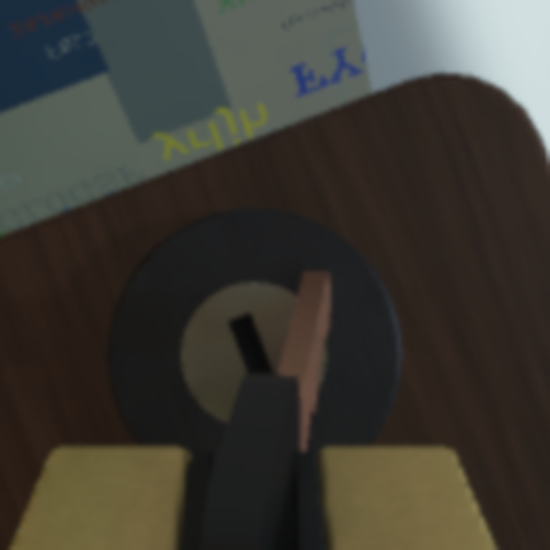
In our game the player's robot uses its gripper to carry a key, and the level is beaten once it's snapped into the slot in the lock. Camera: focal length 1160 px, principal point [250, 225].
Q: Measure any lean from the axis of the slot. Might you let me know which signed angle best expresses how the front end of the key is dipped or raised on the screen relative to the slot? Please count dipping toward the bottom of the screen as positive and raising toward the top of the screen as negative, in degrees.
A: -23°

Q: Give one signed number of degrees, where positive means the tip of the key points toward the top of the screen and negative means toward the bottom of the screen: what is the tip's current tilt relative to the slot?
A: 23

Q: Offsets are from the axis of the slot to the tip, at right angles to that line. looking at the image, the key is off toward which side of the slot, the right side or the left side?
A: the right side

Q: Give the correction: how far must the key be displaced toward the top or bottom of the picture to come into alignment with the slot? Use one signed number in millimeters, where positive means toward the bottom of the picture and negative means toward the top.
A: +5.5 mm

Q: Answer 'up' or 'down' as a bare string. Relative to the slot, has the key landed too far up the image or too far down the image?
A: up

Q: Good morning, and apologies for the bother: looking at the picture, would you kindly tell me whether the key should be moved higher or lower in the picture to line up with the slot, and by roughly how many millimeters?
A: Lower, by 5.5 mm

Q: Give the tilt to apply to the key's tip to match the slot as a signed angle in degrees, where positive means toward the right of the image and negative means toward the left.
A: -8°

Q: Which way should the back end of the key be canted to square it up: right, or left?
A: It should be canted right.

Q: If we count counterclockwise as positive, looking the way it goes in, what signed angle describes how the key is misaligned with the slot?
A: -22°

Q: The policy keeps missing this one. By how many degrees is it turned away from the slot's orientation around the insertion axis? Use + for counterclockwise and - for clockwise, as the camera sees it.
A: -22°

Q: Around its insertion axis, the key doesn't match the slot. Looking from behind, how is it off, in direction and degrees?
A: Clockwise by 22°
